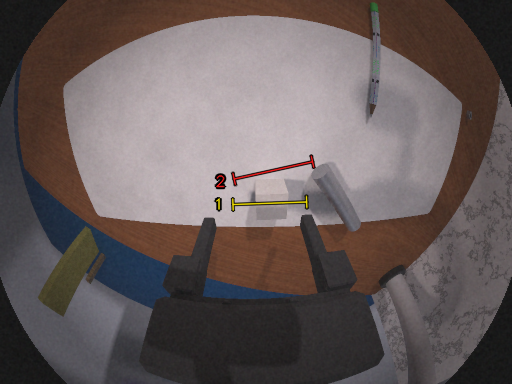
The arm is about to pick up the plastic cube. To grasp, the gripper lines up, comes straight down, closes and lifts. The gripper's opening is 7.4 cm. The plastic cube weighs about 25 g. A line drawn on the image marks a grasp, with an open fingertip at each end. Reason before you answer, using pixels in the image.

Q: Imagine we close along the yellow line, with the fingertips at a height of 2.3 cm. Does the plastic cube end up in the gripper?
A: Open fingertips: (232, 204) and (306, 202)
Way in: clear.
The fingers overlap it by 0.7 cm from their tips.
Width at the pads: 2.9 cm
Once gripped, the pads press on it head-on.
Weight: about 25 g
Center of mass: (270, 198), 0.0 cm horizontally from the middle of where it's gripped
The pads can hold that.
Answer: Yes
